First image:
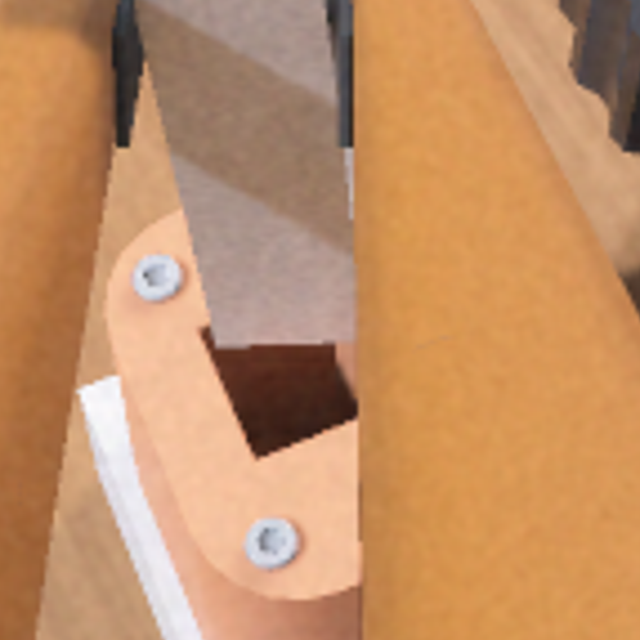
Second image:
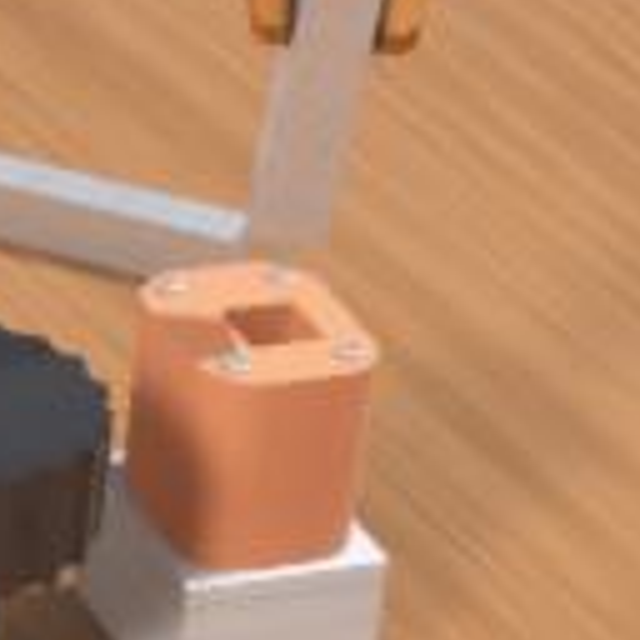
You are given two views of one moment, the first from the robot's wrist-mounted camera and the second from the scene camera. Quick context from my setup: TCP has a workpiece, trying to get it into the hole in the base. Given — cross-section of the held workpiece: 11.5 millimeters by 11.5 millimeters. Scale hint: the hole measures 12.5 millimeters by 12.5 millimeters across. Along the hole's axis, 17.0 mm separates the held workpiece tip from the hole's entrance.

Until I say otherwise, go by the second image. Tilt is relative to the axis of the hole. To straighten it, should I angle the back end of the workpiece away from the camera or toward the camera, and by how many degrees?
Away from the camera, 3 degrees

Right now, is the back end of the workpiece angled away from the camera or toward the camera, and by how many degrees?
Toward the camera, 3 degrees

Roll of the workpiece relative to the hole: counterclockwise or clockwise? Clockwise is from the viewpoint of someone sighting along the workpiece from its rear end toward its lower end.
Clockwise

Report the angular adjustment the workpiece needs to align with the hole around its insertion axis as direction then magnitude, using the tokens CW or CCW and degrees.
CCW 23

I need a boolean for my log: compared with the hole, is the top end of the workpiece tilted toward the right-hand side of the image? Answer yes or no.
yes

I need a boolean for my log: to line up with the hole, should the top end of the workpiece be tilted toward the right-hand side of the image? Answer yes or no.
no

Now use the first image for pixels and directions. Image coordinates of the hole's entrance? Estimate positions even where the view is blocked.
(296, 365)

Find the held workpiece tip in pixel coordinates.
(293, 278)

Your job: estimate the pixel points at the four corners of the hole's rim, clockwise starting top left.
(198, 328), (335, 274), (396, 402), (255, 459)

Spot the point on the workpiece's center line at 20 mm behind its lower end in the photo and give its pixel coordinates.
(269, 143)

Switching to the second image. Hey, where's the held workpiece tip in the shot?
(285, 225)

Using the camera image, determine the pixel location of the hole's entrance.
(272, 323)

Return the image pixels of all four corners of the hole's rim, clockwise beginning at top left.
(218, 308), (291, 300), (326, 338), (252, 347)

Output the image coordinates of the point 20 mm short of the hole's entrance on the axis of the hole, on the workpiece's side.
(287, 207)

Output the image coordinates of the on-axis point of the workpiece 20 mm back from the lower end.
(311, 111)

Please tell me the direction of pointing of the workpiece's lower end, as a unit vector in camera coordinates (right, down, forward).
[-0.17, 0.84, 0.52]

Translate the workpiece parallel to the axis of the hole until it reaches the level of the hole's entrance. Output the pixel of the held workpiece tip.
(272, 323)

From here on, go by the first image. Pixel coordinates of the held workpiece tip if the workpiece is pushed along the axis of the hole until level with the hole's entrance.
(295, 365)
